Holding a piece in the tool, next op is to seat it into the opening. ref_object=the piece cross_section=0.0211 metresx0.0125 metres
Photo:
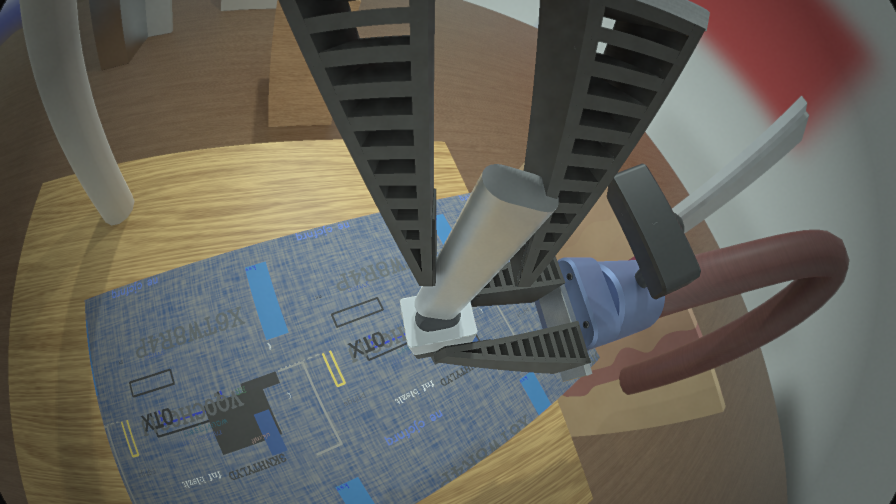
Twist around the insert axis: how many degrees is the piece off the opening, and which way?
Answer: 15°, clockwise
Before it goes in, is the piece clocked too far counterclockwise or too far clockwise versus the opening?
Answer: clockwise
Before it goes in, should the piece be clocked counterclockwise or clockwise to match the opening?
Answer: counterclockwise
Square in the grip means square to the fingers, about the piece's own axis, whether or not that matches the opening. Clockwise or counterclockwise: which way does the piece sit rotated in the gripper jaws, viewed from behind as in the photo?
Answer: Clockwise
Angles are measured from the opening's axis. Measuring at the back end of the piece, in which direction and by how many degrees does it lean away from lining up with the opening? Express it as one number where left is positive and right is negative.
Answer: -15°
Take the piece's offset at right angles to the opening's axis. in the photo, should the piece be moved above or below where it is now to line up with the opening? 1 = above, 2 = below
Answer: 2
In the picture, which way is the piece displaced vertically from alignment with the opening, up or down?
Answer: Up
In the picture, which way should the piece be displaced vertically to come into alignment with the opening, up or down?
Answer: Down
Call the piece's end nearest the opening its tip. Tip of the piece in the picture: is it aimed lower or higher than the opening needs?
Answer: lower
